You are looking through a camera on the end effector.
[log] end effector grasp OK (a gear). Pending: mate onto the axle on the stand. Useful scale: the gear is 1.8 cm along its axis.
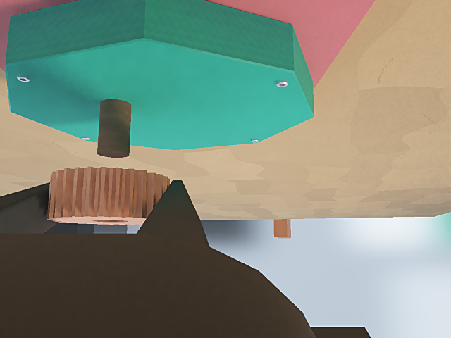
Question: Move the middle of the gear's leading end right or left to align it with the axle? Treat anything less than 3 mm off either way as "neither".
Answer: neither
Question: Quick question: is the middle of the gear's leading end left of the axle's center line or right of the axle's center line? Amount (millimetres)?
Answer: Right, 0.1 mm
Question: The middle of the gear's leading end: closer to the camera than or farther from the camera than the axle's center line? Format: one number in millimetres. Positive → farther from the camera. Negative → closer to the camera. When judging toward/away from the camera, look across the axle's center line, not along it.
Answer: -0.1
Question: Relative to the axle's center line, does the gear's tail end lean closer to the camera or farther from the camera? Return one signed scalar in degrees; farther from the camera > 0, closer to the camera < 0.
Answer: -0.1
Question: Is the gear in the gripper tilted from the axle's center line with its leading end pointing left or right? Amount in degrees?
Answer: 0.0 degrees
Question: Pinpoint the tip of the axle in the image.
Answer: (113, 154)
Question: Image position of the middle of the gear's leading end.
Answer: (112, 177)
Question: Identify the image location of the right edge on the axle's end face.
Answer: (129, 155)
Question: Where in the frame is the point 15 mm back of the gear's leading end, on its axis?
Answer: (110, 214)
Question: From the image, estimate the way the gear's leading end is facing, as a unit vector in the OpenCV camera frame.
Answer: [0.00, -0.98, 0.19]
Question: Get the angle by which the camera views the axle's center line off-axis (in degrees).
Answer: 77.4 degrees
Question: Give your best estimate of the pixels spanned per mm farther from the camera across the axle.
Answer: 0.5
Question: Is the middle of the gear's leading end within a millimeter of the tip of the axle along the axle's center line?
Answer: No
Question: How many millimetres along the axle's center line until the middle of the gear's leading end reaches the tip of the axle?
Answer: 9.9 mm
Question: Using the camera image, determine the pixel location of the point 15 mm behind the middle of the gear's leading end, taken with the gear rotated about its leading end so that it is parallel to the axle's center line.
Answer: (110, 214)
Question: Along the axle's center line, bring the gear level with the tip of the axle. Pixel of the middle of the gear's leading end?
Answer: (113, 154)
